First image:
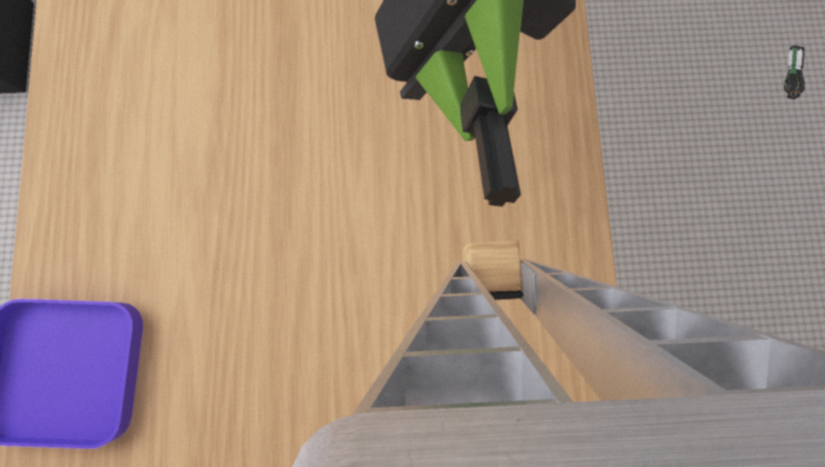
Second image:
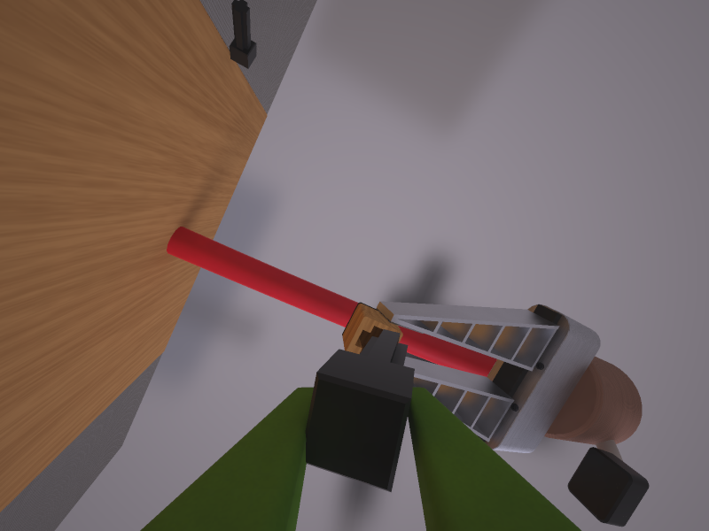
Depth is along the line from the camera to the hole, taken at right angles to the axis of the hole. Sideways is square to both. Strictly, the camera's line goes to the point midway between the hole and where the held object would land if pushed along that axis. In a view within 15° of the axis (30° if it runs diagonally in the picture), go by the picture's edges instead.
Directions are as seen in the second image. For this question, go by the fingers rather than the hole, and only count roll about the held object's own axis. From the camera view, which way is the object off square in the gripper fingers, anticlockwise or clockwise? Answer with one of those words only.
clockwise

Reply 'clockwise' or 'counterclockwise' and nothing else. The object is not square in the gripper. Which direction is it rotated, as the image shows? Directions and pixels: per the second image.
clockwise

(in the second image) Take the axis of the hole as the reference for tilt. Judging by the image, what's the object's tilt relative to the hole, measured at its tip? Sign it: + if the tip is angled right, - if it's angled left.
13°

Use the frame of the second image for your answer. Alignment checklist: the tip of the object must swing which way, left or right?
left

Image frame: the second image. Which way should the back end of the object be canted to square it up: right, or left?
It should be canted right.

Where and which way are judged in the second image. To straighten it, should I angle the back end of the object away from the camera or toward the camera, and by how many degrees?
Away from the camera, 16 degrees

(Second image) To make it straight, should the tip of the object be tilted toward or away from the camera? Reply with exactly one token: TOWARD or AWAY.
TOWARD

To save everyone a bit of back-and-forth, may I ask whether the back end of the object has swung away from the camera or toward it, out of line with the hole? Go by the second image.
Toward

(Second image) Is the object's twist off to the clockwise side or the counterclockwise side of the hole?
counterclockwise

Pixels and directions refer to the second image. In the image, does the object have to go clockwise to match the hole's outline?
Yes.

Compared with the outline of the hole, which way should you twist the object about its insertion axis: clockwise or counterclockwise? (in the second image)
Twist it clockwise.

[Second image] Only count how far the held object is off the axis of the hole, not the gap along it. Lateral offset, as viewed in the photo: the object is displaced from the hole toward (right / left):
Right

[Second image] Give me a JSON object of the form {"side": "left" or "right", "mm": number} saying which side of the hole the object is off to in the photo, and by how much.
{"side": "right", "mm": 5.0}

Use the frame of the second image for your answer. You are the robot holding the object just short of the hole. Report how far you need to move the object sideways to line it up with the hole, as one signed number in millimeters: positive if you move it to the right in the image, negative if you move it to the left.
-5.0 mm

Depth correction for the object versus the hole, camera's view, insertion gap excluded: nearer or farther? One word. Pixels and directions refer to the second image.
farther
